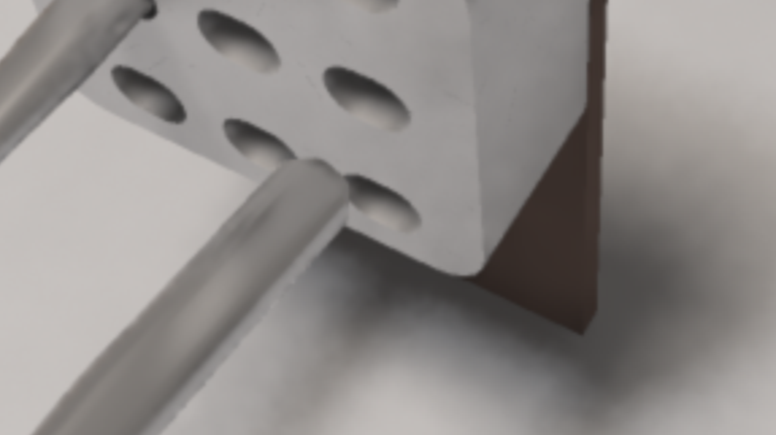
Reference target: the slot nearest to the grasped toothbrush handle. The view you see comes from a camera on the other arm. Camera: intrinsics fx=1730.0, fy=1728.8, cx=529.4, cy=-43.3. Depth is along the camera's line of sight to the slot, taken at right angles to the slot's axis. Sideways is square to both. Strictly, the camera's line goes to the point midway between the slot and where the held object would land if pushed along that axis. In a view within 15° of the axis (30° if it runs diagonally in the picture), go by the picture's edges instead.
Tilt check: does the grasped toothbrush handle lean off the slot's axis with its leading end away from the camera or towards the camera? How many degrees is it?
Away, 8°

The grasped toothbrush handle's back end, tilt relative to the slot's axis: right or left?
Left

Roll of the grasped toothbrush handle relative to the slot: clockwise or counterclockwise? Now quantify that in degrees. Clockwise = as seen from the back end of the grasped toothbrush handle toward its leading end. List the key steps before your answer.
Across its leading end, its midline runs from (308, 160) to (347, 194)
Matched to the slot, that would run from (306, 166) to (349, 188)
So it's rolled about 25° clockwise
Answer: Clockwise, 25°

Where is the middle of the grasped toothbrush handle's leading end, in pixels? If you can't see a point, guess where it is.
(327, 177)

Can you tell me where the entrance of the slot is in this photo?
(366, 99)

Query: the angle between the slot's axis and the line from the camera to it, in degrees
62°

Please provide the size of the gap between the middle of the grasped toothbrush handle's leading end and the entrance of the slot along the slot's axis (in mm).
15.7 mm

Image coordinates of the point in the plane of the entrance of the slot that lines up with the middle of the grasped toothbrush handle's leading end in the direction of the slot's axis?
(381, 105)

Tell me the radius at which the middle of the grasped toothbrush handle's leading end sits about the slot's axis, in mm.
2.8 mm
